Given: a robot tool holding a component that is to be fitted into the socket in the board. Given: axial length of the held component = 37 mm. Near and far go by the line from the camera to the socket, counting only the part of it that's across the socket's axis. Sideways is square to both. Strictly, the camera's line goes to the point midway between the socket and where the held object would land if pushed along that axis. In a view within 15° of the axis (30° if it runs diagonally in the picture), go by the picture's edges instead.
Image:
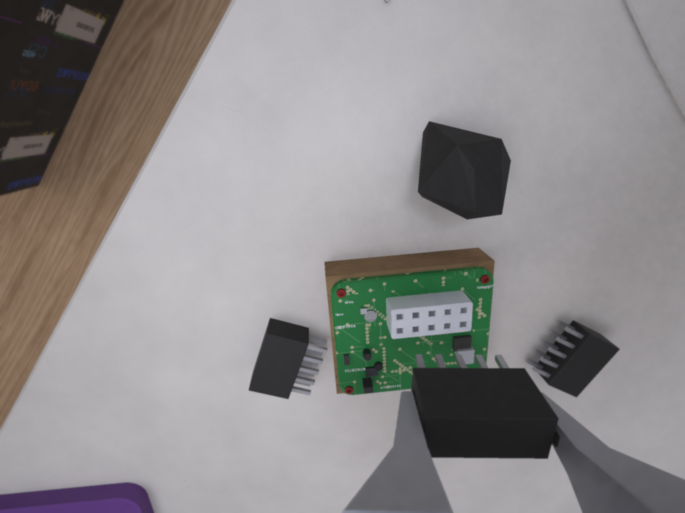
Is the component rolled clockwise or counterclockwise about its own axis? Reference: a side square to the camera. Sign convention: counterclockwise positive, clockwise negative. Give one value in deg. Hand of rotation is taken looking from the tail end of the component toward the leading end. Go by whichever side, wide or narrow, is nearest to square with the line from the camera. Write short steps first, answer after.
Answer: Across its leading end, its midline runs from [414, 364] to [499, 365]
Square to the camera, that would run from [417, 378] to [498, 350]
So it's rolled about 24° clockwise
Final answer: -24
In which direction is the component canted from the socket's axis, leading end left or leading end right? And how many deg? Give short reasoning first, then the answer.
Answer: Leading end at [457, 365]
30 mm back along its center line: [481, 422]
If it were straight, that would be at [489, 422]
The difference has a component of 7.3 px left
At about 3.02 px/mm, that's 7.3 / 3.02 = 2.4 mm
Its tail end leans asin(2.4 / 30) = 5° that way, so its leading end points right
Final answer: Right, 5°
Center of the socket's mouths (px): [432, 321]
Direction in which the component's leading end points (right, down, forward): [0.02, -0.37, 0.93]
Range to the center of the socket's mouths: 19.1 cm
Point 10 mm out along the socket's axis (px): [438, 332]
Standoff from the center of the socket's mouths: 34.4 mm
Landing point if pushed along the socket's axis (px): [432, 321]
